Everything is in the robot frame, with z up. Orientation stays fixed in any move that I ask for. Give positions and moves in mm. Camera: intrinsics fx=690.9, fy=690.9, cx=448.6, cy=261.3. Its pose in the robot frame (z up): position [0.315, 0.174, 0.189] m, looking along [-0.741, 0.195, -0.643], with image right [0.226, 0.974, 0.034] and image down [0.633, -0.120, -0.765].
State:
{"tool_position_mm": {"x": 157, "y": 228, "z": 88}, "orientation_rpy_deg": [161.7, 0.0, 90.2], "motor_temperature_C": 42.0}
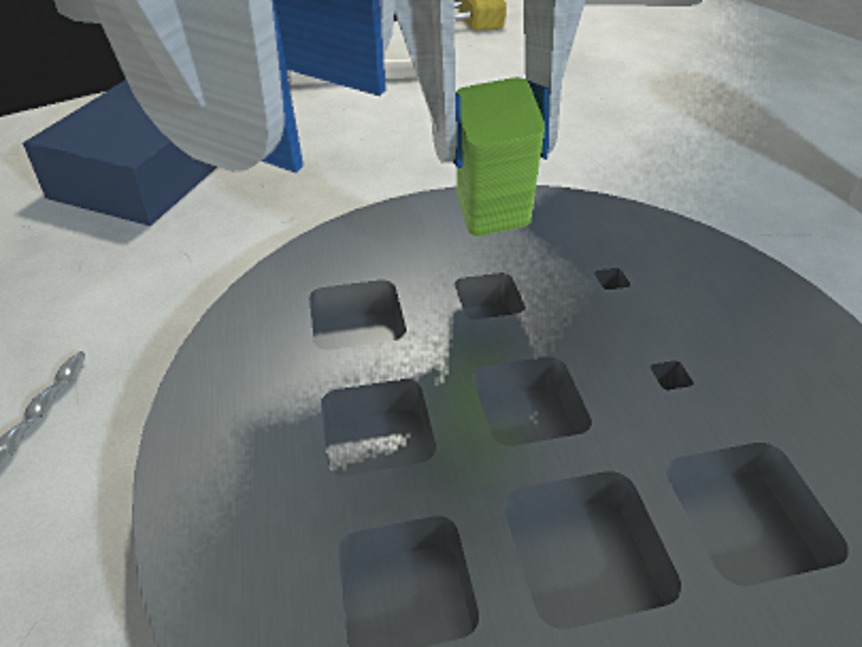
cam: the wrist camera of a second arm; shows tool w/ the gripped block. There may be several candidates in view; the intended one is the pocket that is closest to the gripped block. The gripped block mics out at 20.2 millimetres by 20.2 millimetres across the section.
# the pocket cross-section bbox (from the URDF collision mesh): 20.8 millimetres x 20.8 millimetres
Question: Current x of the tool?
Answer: 157 mm
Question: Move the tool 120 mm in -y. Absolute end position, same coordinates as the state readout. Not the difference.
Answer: {"x": 157, "y": 108, "z": 88}
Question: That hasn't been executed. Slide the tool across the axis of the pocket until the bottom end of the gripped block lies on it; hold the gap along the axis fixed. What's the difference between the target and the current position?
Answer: {"x": 5, "y": 0, "z": 0}
